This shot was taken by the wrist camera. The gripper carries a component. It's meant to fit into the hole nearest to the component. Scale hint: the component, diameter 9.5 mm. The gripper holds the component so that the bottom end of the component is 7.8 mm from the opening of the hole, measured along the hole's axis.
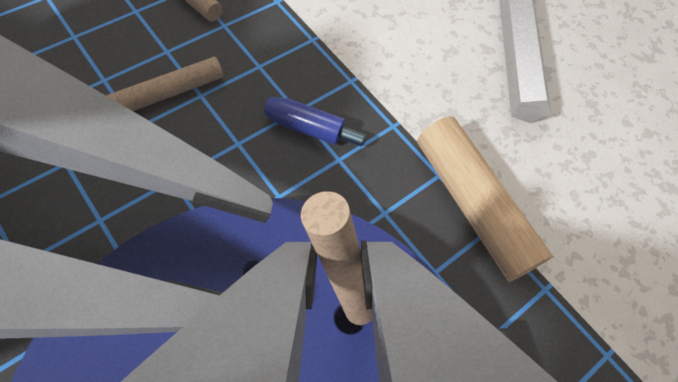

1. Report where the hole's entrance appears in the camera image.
[350, 317]
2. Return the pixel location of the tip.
[360, 309]
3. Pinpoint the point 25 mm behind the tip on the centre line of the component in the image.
[349, 280]
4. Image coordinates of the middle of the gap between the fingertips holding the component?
[338, 250]
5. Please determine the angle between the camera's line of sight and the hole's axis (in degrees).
14
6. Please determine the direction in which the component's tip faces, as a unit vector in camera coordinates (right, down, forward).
[0.15, 0.50, 0.85]
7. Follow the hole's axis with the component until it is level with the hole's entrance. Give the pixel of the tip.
[357, 315]
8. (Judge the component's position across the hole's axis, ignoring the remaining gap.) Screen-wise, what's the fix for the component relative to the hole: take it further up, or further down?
Take it further down on the screen.
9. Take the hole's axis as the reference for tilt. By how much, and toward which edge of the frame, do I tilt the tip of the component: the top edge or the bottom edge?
3° toward the top edge
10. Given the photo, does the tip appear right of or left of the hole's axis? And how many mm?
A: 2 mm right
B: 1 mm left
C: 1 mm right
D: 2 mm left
A
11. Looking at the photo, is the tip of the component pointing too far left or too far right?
It's pointing too far right.
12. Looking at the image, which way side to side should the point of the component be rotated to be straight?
Left
